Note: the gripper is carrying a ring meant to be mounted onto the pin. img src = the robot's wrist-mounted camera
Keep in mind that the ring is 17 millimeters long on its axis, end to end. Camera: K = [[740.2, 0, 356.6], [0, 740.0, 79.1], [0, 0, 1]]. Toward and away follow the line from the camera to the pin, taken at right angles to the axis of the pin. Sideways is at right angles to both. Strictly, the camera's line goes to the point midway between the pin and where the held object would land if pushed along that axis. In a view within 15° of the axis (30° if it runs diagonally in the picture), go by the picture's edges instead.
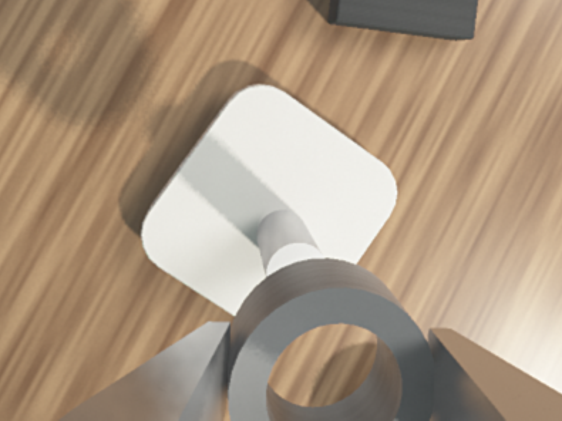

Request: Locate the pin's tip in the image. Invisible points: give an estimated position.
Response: (297, 273)
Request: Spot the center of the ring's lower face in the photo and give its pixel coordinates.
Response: (318, 347)
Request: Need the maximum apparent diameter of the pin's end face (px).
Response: 63 px
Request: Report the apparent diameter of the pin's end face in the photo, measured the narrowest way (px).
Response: 60 px
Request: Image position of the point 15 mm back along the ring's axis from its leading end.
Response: (332, 385)
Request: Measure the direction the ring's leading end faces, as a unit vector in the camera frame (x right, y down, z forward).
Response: [-0.19, -0.02, 0.98]
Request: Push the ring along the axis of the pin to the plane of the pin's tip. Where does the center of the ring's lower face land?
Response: (297, 289)
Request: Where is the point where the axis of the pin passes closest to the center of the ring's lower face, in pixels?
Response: (319, 328)
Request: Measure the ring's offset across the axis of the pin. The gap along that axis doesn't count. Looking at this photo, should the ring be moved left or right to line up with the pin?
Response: It should be moved right.
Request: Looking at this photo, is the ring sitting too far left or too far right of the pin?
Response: It's sitting too far left.
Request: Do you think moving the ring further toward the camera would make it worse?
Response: No
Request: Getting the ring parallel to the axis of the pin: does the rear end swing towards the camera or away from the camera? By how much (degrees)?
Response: 0 deg
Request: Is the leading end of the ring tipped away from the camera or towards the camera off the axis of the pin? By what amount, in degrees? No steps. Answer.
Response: 0 deg
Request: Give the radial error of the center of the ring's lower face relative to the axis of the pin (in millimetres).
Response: 3.3 mm
